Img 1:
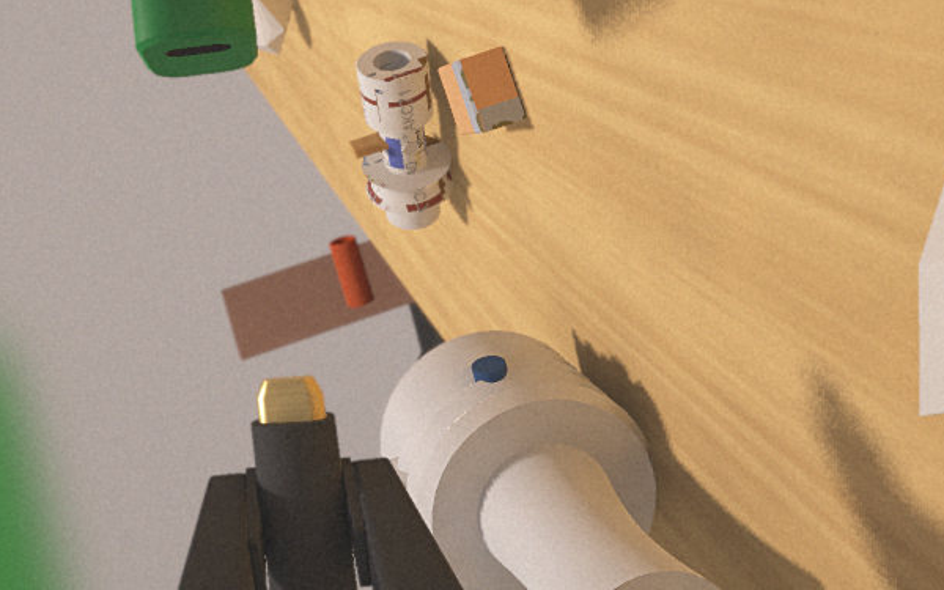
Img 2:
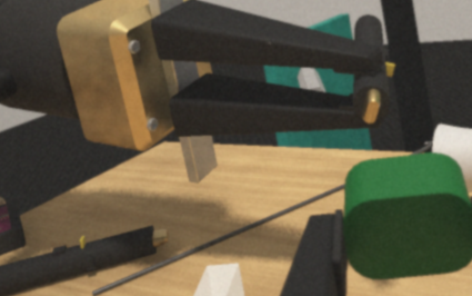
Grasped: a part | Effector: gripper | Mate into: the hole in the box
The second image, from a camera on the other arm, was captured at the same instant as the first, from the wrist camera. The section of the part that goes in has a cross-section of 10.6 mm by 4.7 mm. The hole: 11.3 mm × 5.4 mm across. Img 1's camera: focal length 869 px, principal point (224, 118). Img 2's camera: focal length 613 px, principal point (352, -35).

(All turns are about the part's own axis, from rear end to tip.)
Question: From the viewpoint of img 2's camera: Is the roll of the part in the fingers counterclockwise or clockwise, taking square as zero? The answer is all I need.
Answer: Clockwise
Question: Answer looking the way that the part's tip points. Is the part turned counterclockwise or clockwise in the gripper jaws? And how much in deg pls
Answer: 20° counterclockwise
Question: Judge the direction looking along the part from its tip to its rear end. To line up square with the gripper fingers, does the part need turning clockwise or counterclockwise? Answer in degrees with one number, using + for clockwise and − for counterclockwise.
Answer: -20
